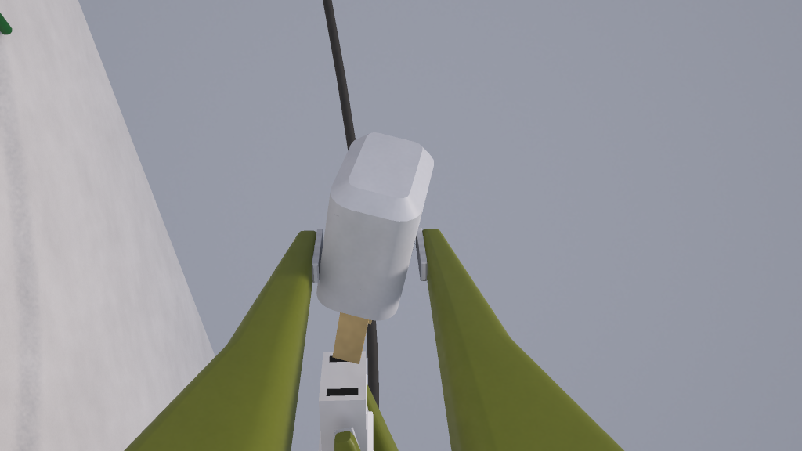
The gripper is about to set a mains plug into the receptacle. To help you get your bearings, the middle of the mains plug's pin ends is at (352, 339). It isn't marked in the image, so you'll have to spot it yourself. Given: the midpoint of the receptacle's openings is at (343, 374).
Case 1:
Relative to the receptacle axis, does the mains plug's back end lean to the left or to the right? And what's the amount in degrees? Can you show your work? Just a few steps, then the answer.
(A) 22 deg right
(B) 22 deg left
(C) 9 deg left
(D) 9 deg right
Tip at (352, 339)
50 mm back along its center line: (386, 166)
If it were straight, that would be at (345, 136)
The difference has a component of 37.8 px to the right
At about 5.08 px/mm, that's 37.8 / 5.08 = 7.4 mm
Its back end leans asin(7.4 / 50) = 9° that way, so its tip points to the left
=> D

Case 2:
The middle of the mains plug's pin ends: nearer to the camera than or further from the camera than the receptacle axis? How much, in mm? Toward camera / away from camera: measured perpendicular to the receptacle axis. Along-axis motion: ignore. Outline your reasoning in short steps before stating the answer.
Tip at (352, 339), receptacle at (343, 374)
Gap along the axis ≈ 9.3 mm
Pushed straight in, it lands at (353, 370)
Its miss has a component of 3.2 px further from the camera
Scale that way ≈ 2.6 px/mm
Offset = 3.2 / 2.6 = 1.2 mm
=> 1.2 mm further

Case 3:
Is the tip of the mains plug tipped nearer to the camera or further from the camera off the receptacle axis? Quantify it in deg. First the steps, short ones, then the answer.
If it were straight, the mains plug would be seen about 55° from end-on
It's seen about 41° from end-on
Its back end leans 55 - 41 = 14° nearer to the camera, so its tip points further from the camera
=> 14 deg further

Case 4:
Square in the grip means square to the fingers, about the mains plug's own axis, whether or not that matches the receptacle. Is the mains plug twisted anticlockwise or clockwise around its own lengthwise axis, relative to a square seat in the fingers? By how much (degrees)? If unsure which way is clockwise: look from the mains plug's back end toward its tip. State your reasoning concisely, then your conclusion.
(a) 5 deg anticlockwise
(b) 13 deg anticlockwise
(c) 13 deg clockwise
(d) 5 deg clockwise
Across its tip, its midline runs from (339, 335) to (365, 342)
Square in the fingers, that would run from (339, 338) to (365, 340)
So it's rolled about 13° clockwise
=> c

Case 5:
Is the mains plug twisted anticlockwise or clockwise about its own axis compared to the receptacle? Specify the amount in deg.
12 deg clockwise

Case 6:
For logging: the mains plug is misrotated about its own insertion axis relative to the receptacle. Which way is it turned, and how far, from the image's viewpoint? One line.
clockwise 12 degrees

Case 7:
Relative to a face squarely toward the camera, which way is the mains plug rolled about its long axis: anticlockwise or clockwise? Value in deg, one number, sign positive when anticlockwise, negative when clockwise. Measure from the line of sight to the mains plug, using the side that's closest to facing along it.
-5

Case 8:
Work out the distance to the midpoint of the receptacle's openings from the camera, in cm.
17.0 cm

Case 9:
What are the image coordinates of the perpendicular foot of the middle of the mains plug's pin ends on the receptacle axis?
(342, 342)
